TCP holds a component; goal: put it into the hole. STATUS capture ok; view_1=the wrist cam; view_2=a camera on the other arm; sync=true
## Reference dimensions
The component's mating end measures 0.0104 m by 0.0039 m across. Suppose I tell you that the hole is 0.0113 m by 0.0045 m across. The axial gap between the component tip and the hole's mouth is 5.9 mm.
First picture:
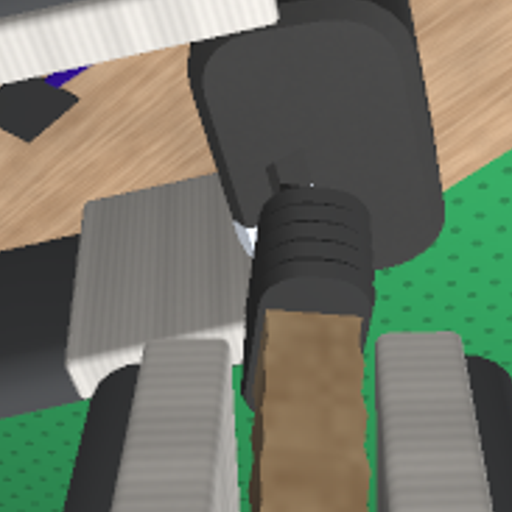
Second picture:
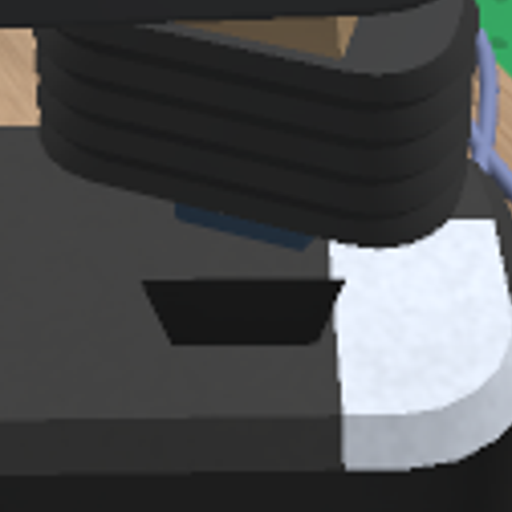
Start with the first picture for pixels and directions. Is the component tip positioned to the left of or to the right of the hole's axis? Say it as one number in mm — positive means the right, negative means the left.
1
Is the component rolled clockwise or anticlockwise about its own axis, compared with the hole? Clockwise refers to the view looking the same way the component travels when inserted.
clockwise
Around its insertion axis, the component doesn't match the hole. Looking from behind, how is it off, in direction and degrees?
Clockwise by 19°
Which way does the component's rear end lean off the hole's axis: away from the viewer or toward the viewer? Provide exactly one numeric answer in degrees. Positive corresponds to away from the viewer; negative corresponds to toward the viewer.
0
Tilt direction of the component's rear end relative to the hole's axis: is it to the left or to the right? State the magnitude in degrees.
0°
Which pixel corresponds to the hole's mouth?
(292, 188)
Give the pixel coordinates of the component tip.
(306, 230)
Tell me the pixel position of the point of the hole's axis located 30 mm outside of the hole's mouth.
(288, 446)
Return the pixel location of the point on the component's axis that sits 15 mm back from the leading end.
(306, 354)
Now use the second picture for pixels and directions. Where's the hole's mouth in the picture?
(244, 313)
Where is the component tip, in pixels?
(250, 209)
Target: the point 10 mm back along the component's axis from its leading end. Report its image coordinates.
(251, 59)
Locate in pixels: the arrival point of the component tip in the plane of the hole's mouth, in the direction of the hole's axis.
(249, 291)
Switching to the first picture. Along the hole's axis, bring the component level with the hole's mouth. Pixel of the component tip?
(306, 188)
